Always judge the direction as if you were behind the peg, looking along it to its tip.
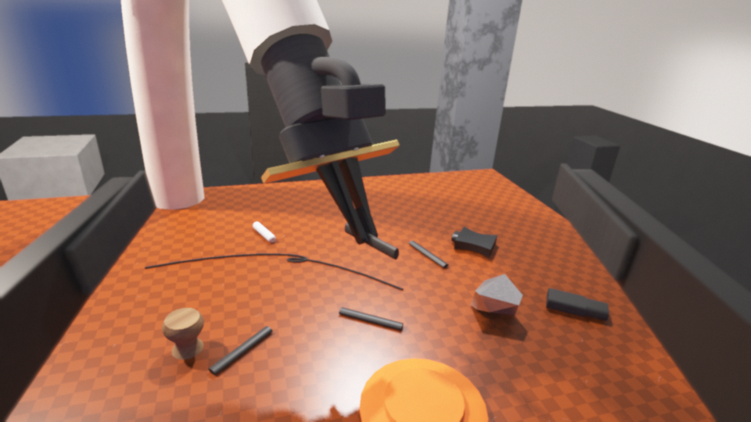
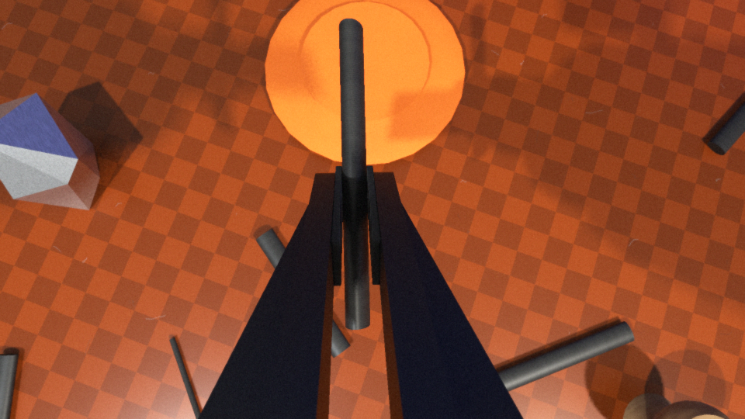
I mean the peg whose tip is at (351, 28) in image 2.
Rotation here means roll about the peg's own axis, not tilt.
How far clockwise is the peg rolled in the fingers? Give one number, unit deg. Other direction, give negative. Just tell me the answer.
-8
